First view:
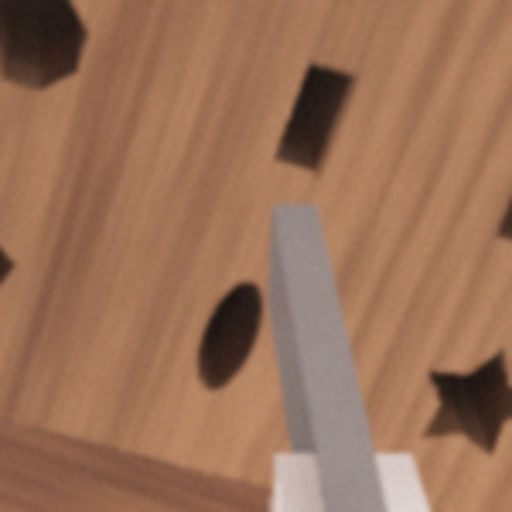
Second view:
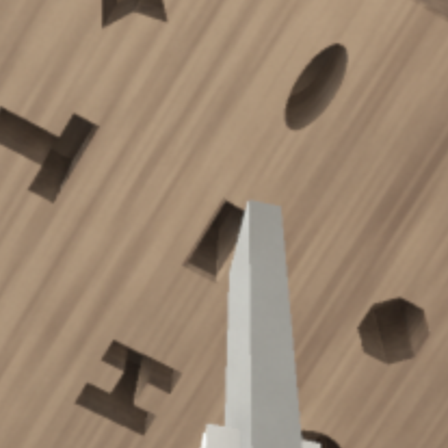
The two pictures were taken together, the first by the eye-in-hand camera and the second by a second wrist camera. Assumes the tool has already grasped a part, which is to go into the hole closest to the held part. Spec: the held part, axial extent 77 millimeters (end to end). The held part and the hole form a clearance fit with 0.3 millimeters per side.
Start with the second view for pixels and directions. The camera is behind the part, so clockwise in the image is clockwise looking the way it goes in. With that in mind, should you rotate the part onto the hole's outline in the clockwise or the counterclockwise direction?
Rotate it in the clockwise direction.

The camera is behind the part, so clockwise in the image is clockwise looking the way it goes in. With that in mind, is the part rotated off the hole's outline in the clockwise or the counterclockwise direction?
It's rotated off in the counterclockwise direction.

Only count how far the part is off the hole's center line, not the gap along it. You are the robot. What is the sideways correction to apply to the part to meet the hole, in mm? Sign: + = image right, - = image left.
-5 mm

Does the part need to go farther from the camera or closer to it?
Farther from the camera, by 8 mm.

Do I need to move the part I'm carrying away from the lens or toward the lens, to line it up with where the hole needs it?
I need to move it away from the lens.

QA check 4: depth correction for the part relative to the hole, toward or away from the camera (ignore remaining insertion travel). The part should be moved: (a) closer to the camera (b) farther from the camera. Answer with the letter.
b
